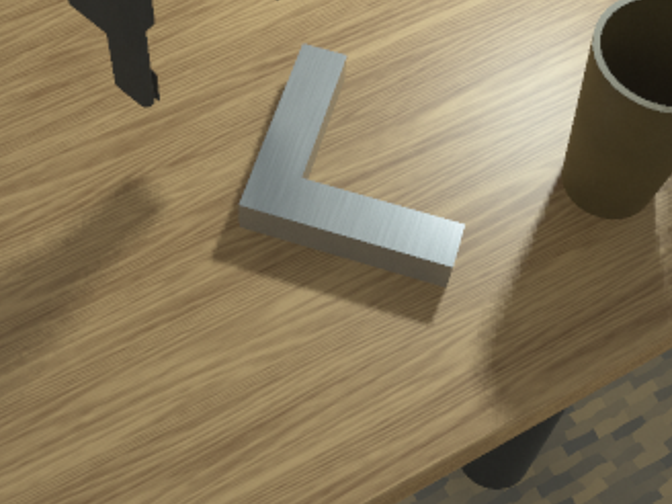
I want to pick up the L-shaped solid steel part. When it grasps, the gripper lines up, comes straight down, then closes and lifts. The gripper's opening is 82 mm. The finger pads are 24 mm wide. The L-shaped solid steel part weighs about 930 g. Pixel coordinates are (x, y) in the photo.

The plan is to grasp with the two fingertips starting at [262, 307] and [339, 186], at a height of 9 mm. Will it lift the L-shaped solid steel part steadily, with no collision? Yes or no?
Yes
